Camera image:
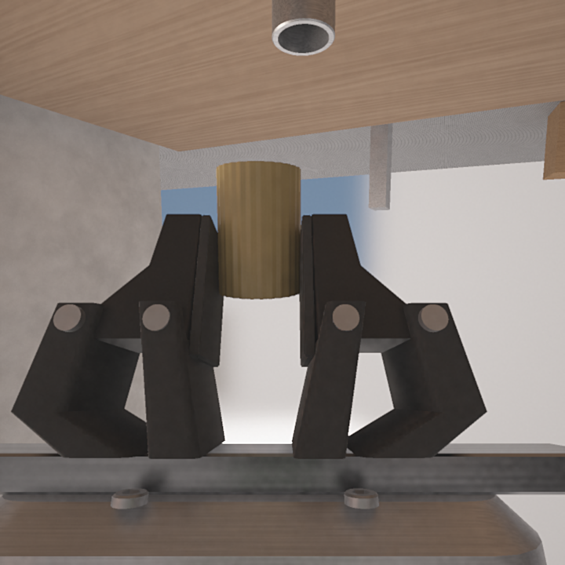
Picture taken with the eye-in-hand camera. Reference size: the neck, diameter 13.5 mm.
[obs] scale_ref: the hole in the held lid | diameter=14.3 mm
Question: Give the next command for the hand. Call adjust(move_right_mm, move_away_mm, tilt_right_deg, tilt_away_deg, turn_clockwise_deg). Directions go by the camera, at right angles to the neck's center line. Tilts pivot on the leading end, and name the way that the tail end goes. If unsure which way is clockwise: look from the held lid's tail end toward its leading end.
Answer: adjust(9.7, 1.2, 0, 0, 0)
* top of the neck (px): (303, 39)
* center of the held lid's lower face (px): (259, 169)
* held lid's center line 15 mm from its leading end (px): (259, 238)
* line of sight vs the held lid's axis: 79 deg
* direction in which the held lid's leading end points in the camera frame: [0.00, -0.99, -0.11]
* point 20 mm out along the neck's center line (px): (302, 136)
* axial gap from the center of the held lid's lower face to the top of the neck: 0.0274 m
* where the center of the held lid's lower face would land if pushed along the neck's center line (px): (257, 36)
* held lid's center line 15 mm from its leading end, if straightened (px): (259, 238)
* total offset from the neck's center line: 0.0097 m
